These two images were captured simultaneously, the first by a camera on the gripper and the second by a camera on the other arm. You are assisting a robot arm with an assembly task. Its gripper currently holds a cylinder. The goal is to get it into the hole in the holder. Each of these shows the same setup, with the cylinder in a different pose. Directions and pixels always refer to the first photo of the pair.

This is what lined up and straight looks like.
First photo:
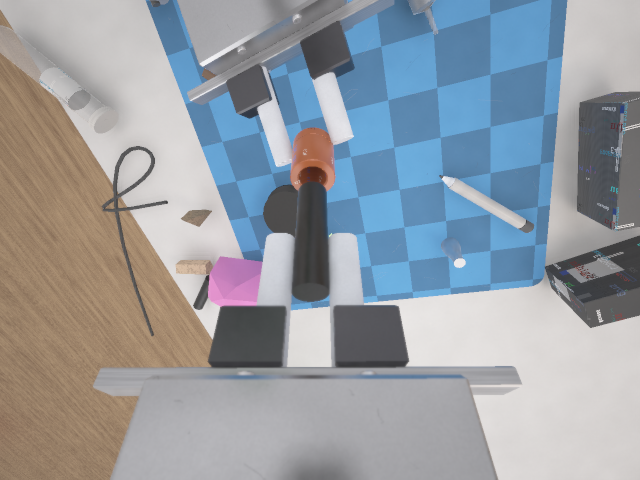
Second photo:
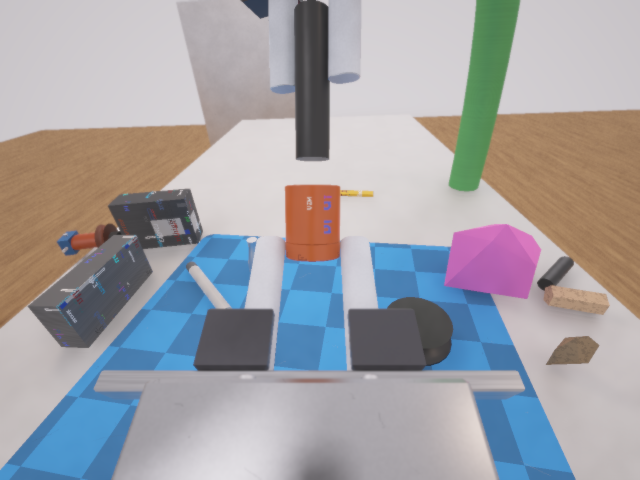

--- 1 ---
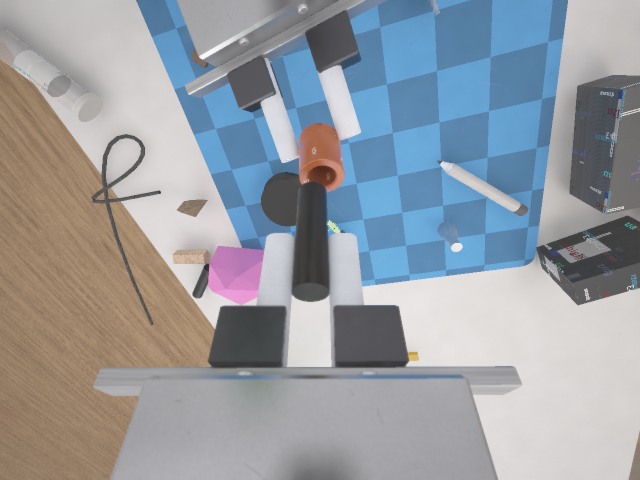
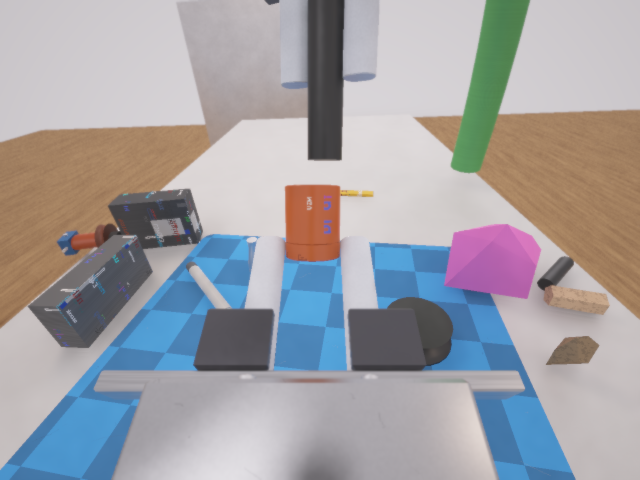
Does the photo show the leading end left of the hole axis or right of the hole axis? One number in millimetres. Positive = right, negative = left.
-5.5
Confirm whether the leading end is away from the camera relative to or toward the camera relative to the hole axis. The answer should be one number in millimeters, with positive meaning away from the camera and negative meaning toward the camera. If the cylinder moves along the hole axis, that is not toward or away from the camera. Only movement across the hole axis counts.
0.1
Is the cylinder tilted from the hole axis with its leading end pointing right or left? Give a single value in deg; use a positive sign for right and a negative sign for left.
2.4
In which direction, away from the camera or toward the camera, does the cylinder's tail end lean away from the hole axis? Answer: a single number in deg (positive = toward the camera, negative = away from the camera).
4.5
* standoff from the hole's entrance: 10.7 mm

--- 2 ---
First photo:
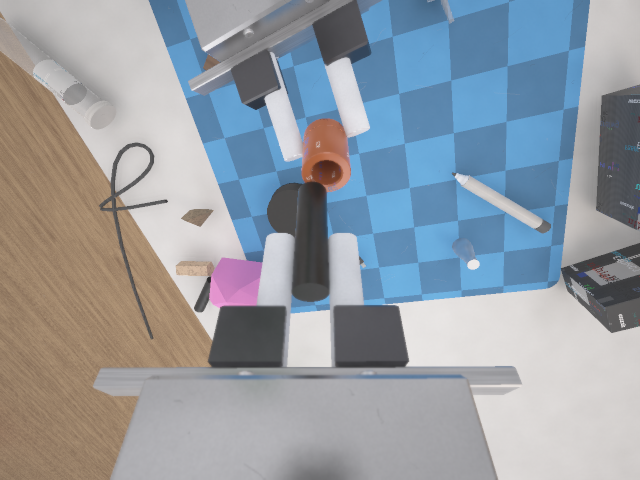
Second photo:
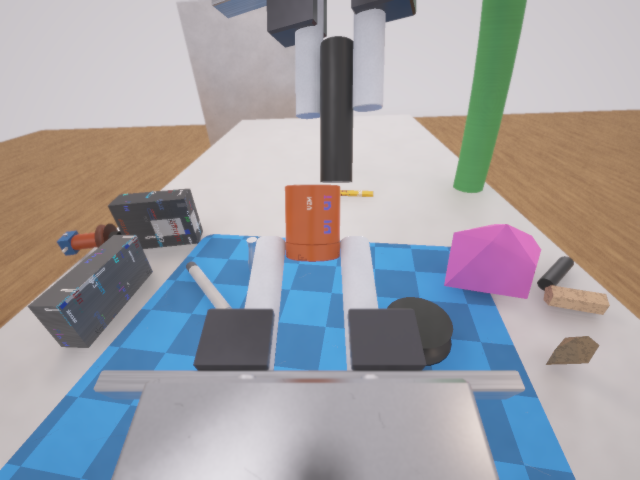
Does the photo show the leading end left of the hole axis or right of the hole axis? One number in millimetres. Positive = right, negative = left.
-7.0
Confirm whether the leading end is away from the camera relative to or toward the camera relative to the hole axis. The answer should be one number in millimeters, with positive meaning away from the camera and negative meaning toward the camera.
10.5
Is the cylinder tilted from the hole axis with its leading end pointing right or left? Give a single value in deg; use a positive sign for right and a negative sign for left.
0.0
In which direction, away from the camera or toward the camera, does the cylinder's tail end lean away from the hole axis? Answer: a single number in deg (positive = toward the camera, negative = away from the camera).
0.0
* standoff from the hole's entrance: 2.0 mm

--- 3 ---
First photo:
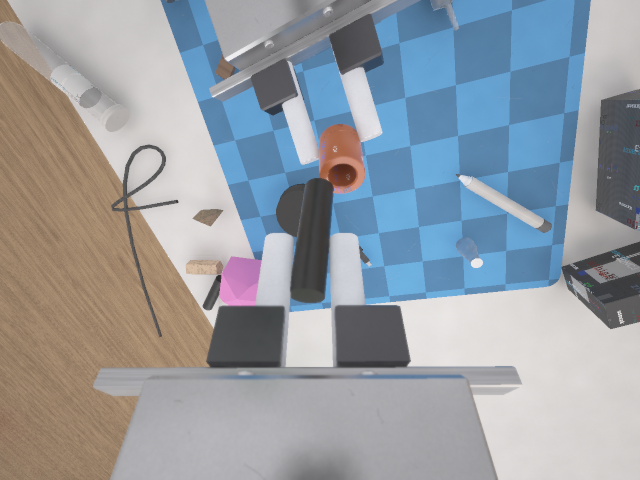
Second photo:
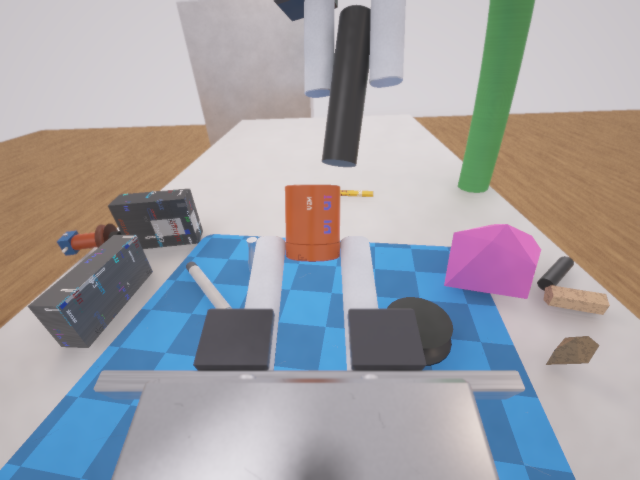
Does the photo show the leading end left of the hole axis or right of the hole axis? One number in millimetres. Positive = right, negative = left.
-12.0
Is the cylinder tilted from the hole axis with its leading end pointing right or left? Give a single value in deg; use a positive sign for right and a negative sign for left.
5.4
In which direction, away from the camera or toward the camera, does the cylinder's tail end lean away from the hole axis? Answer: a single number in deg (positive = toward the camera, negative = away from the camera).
-5.6
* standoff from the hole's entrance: 8.9 mm
